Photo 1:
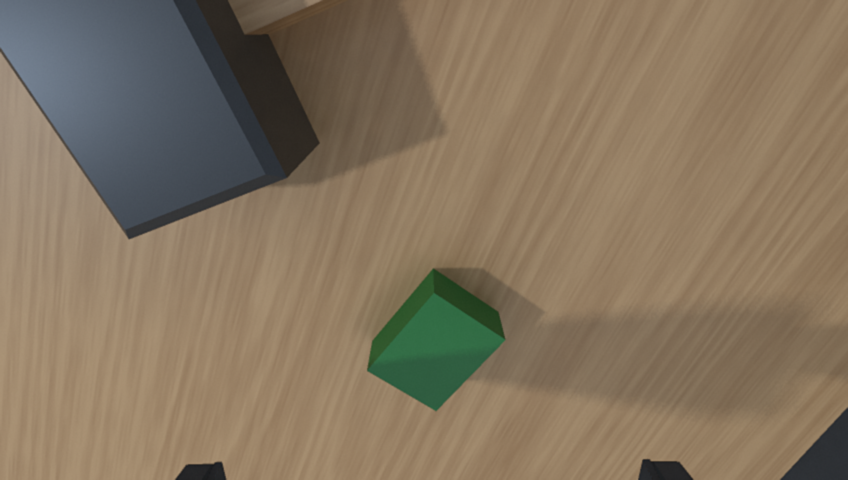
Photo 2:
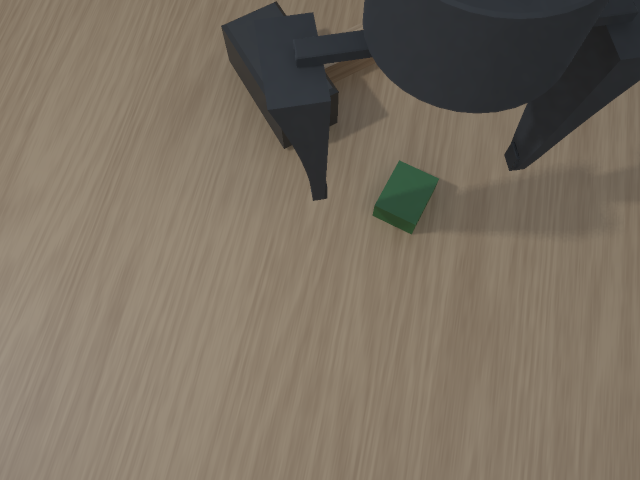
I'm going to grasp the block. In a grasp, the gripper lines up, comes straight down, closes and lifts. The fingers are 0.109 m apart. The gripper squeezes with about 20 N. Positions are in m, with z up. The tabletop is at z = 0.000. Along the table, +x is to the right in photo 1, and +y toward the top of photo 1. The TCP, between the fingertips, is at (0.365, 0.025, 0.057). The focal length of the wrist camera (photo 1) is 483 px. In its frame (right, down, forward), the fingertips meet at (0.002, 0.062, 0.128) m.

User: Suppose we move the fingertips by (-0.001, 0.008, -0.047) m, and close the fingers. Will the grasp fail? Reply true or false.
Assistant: false

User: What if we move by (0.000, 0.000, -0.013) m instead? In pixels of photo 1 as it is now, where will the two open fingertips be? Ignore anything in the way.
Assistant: (244, 438) and (620, 436)

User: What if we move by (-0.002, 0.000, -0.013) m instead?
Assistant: (235, 438) and (612, 436)

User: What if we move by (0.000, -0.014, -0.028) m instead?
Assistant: (265, 435) and (596, 433)

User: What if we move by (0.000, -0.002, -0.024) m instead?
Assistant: (256, 416) and (605, 413)
